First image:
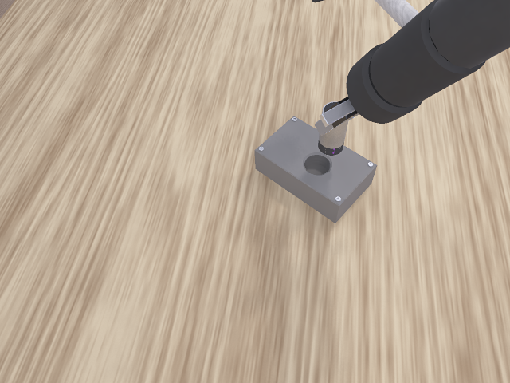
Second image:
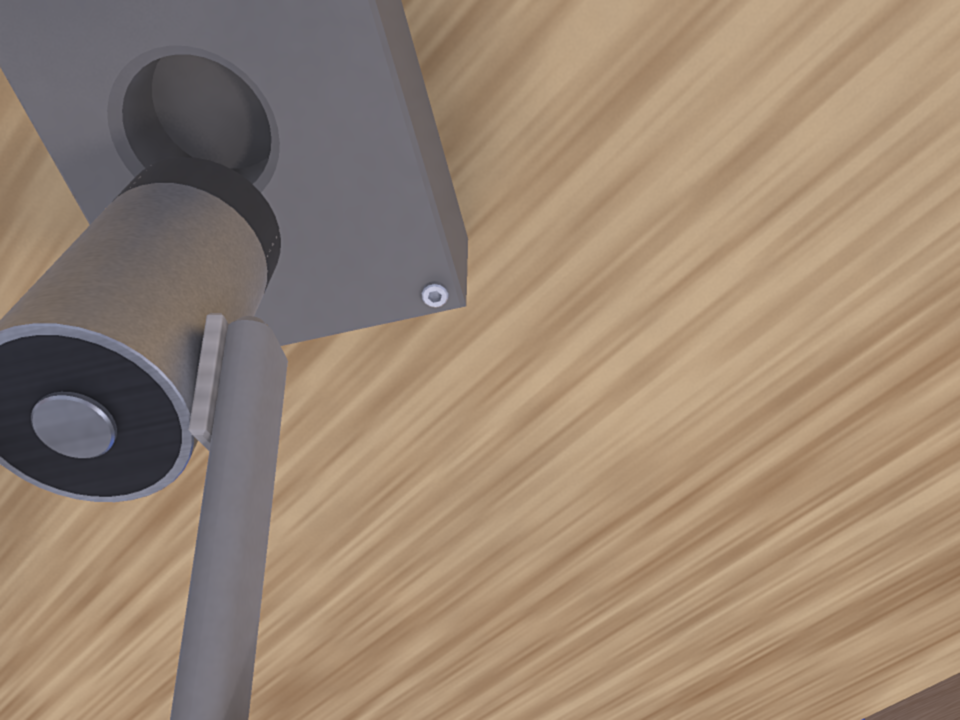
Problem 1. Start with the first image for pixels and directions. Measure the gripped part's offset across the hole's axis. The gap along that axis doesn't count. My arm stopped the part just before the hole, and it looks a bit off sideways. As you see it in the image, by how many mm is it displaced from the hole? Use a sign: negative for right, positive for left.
-11 mm
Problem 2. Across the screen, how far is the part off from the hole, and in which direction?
11 mm to the right
